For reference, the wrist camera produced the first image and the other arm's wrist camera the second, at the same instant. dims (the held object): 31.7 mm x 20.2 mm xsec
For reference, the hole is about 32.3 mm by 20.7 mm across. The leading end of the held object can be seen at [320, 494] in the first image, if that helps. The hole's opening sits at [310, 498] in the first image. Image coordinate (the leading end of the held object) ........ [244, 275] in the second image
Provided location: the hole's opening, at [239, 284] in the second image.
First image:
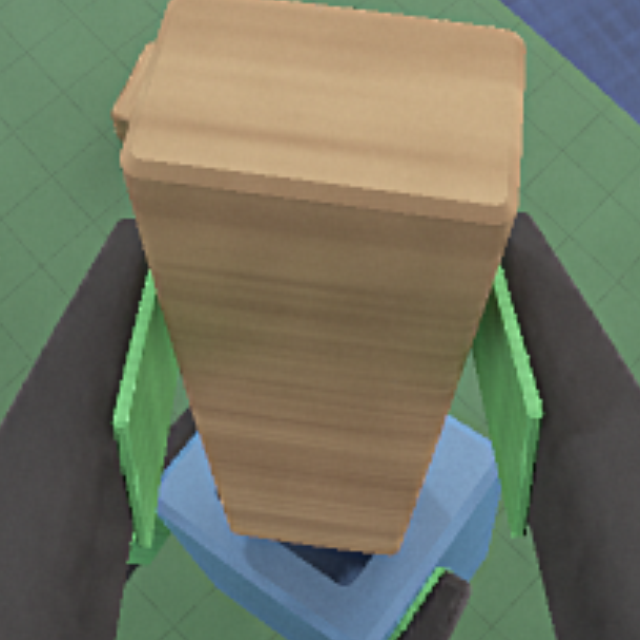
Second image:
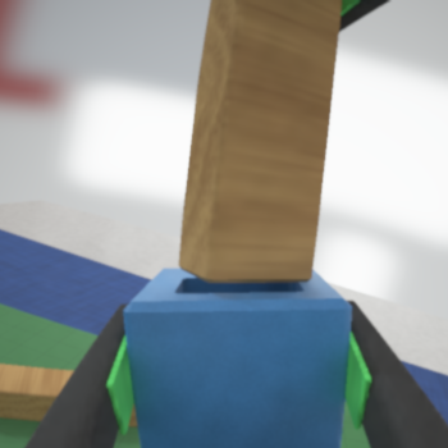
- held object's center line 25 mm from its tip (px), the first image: [321, 453]
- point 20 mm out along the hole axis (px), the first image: [298, 462]
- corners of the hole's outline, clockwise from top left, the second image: [183, 277], [294, 276], [305, 292], [173, 294]
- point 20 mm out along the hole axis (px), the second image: [238, 208]
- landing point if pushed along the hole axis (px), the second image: [244, 283]
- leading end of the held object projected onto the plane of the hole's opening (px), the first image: [321, 497]

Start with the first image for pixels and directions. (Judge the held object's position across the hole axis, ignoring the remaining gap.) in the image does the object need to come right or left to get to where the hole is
left

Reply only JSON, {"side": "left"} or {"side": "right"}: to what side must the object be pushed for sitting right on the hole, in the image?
{"side": "left"}

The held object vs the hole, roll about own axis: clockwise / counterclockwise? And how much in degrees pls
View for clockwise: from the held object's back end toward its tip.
29° counterclockwise

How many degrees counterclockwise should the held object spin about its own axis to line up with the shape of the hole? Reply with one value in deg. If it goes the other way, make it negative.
-29

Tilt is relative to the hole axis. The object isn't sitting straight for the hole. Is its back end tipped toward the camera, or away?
Toward

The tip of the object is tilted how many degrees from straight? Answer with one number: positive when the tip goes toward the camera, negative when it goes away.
-4°

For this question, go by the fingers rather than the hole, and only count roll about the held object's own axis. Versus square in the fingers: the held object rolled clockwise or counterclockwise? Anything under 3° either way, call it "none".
clockwise
